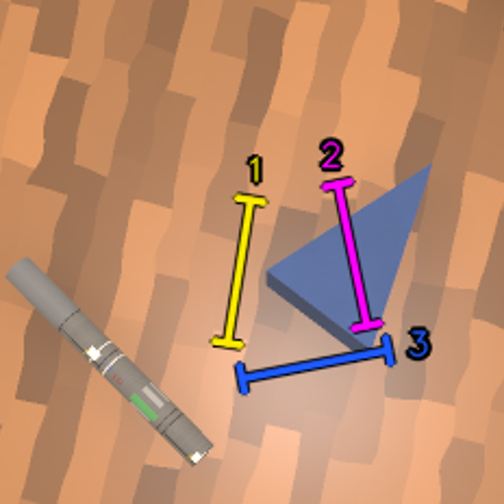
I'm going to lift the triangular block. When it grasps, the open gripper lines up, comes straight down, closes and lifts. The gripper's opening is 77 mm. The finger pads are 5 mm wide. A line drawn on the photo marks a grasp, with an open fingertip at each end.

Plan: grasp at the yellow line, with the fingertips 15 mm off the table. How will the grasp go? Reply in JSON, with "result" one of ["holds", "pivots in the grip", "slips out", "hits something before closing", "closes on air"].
{"result": "closes on air"}
